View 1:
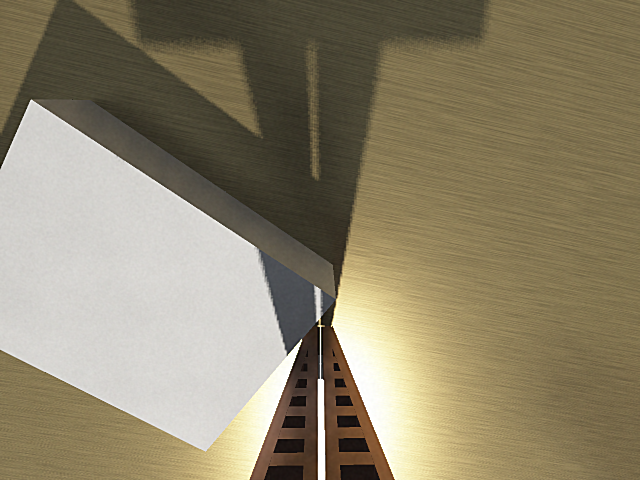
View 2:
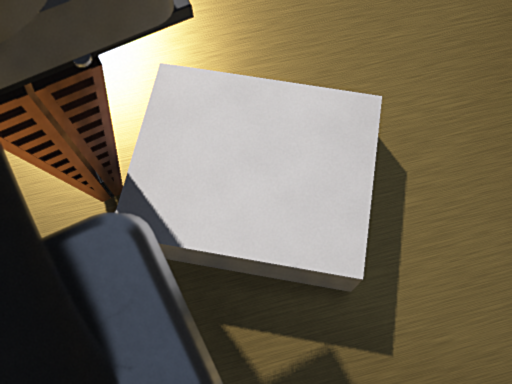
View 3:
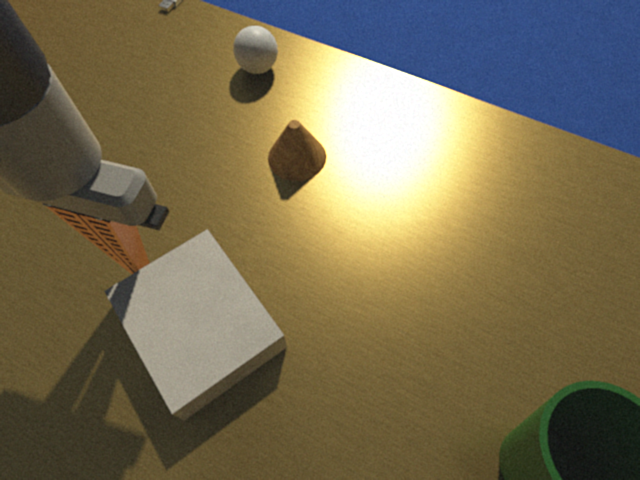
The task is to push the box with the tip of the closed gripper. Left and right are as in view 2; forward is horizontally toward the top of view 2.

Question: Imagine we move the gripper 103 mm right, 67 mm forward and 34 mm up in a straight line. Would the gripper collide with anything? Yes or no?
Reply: Yes
